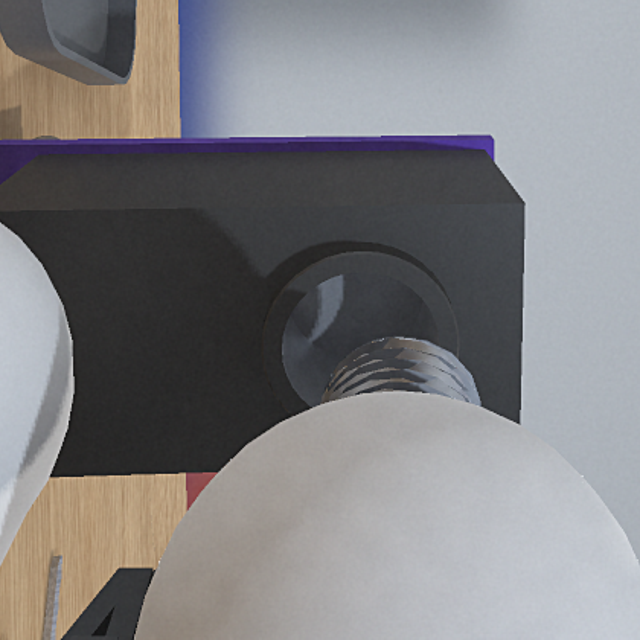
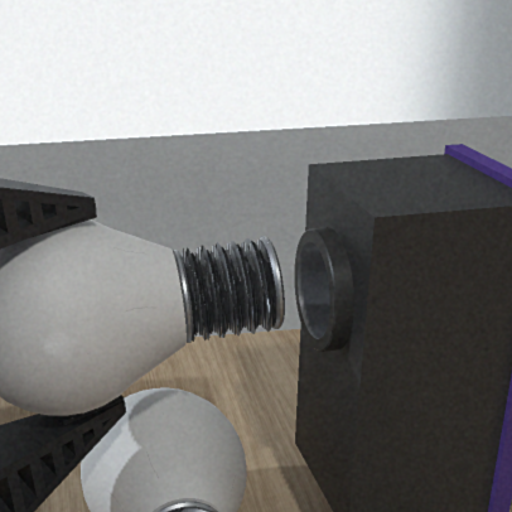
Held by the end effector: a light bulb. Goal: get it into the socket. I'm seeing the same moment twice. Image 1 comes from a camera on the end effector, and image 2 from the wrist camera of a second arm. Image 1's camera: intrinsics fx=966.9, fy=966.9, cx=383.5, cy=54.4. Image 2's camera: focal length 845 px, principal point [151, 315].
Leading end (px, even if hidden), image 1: [400, 410]
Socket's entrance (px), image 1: [361, 348]
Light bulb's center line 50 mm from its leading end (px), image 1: [399, 619]
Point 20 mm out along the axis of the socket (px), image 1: [366, 404]
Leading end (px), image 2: [273, 282]
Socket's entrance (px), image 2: [312, 290]
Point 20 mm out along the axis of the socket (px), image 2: [242, 297]
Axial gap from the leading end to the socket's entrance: 12.9 mm
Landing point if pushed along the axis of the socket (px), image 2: [319, 278]
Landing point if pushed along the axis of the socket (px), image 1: [394, 373]
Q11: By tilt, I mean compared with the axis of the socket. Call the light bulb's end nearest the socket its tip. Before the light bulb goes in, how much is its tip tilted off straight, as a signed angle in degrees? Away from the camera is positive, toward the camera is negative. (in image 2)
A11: -4°
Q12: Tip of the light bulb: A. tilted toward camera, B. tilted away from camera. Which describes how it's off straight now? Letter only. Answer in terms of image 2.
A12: A
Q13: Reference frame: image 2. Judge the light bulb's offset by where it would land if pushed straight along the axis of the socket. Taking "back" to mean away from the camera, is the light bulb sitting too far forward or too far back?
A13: too far forward
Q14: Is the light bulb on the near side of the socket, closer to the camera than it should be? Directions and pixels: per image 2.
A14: Yes
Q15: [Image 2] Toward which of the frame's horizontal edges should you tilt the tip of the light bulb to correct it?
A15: Toward the bottom edge
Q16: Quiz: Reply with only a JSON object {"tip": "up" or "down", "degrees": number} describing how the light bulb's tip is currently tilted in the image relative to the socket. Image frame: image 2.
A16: {"tip": "up", "degrees": 3}
